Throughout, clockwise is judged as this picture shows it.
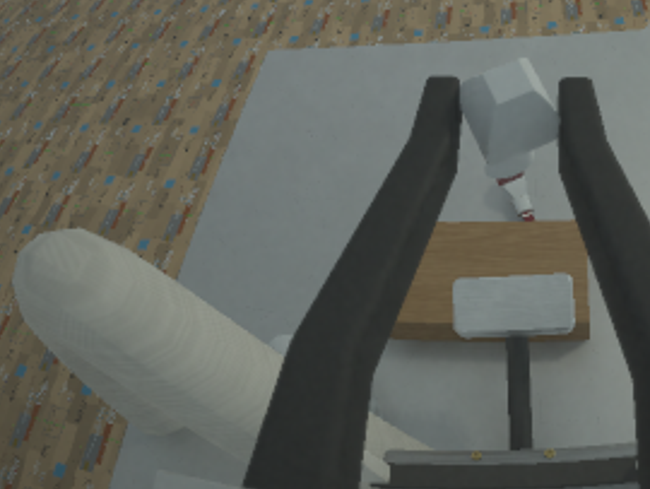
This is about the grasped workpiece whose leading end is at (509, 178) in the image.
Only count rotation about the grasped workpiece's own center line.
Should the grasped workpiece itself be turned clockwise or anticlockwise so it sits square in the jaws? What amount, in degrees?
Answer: 25 degrees clockwise
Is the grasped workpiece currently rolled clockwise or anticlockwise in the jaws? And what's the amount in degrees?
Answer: 25 degrees anticlockwise
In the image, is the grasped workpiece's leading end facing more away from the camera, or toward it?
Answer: away
